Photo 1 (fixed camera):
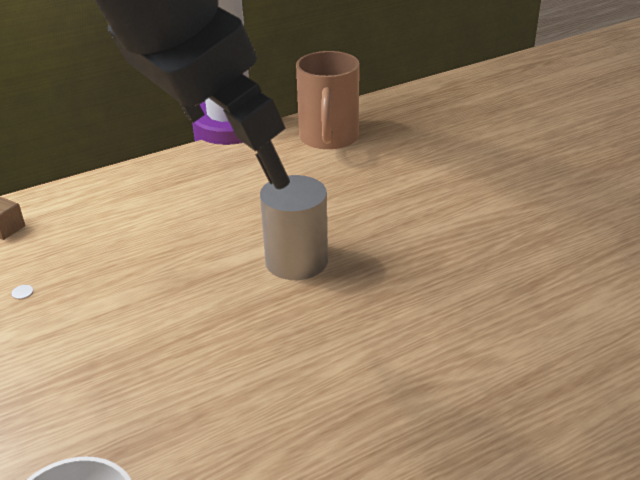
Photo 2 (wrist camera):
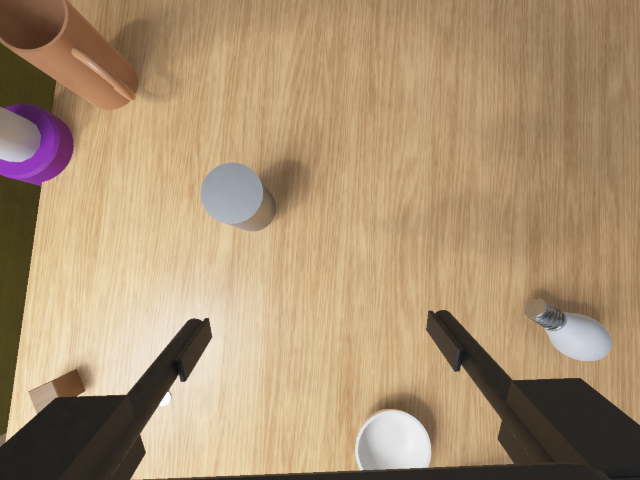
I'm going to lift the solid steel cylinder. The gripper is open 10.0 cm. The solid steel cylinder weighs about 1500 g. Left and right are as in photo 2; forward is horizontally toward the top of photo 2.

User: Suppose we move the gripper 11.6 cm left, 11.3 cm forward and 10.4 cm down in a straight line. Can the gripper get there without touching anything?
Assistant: Yes
